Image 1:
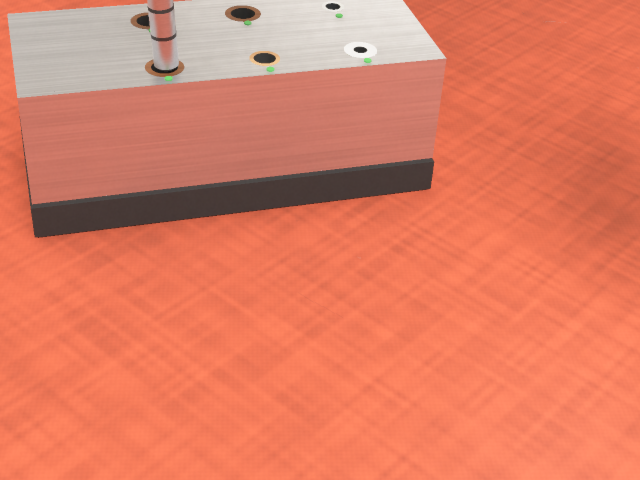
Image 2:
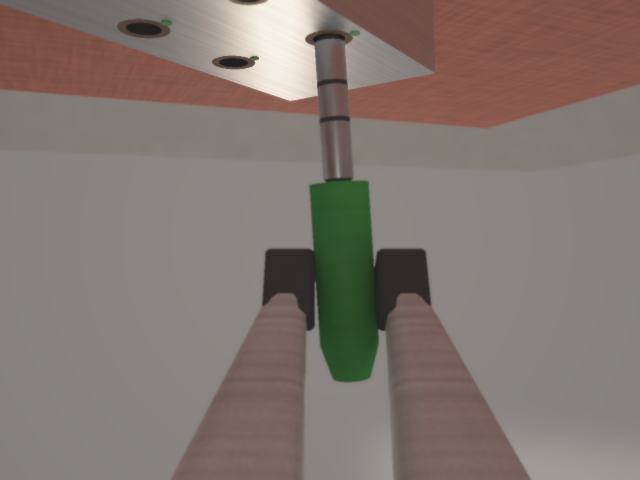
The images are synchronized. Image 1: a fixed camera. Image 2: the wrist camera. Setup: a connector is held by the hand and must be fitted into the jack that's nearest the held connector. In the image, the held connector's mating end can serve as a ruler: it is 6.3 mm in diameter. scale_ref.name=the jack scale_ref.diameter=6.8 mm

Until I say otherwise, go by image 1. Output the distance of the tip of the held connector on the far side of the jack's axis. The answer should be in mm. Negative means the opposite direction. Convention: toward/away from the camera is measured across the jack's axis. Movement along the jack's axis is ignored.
-0.3
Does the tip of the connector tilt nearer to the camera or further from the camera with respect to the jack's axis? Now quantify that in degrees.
1° further
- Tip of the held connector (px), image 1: (166, 66)
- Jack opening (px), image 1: (164, 67)
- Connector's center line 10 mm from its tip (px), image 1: (163, 31)
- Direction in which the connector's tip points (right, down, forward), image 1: [0.00, 0.77, 0.64]
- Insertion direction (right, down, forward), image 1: [-0.05, 0.79, 0.61]
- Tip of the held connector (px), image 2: (329, 39)
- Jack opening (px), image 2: (328, 38)
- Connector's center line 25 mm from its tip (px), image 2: (337, 159)
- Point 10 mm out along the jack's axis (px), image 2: (330, 86)
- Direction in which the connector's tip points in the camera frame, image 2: [-0.07, -1.00, -0.02]
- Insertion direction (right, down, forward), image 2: [-0.03, -1.00, 0.02]
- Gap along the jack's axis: 0.3 mm
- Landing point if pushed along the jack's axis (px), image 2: (329, 37)
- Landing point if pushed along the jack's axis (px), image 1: (166, 67)
